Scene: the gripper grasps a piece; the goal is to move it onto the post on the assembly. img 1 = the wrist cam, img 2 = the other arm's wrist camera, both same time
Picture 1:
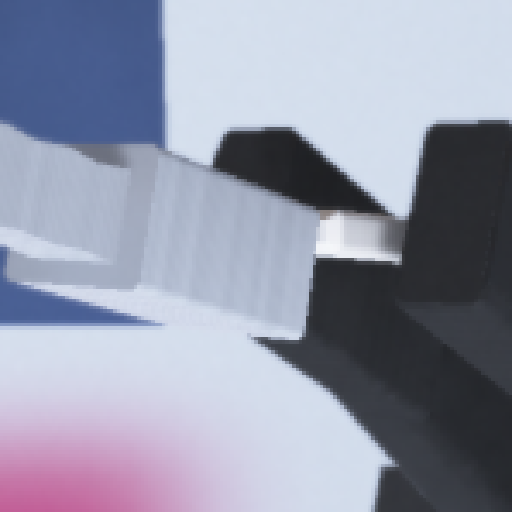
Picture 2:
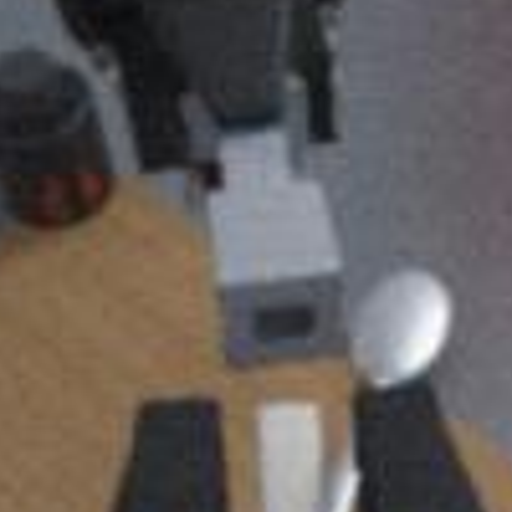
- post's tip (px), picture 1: (303, 230)
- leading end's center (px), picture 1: (245, 270)
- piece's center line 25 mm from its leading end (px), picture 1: (47, 203)
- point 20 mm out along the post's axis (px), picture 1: (170, 216)
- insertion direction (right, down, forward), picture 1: [0.70, 0.11, 0.70]
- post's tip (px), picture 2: (286, 412)
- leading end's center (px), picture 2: (283, 323)
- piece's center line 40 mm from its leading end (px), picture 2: (254, 160)
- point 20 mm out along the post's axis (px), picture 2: (278, 288)
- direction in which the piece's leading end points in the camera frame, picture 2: [0.10, 0.59, -0.80]
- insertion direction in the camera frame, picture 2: [0.06, 0.71, -0.70]
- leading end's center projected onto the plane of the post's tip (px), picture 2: (287, 384)
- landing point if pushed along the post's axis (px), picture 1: (305, 274)
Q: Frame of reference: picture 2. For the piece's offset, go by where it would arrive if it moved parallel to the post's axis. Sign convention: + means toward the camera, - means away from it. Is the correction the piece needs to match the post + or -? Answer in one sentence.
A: The correction is -.
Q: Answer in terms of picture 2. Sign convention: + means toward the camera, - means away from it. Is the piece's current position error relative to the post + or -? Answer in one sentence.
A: The error is +.
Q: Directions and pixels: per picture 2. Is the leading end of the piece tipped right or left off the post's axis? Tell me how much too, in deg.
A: right, 3°
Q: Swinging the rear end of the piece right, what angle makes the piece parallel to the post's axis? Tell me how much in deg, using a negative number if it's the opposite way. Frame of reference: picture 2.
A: 3
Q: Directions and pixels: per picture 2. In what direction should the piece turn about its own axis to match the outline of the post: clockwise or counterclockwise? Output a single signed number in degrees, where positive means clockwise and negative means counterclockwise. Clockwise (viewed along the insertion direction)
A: -2
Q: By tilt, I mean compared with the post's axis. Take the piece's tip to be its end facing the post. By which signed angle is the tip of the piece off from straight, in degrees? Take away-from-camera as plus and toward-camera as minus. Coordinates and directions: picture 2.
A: -9°
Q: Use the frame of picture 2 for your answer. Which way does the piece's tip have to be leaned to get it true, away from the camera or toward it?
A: Away
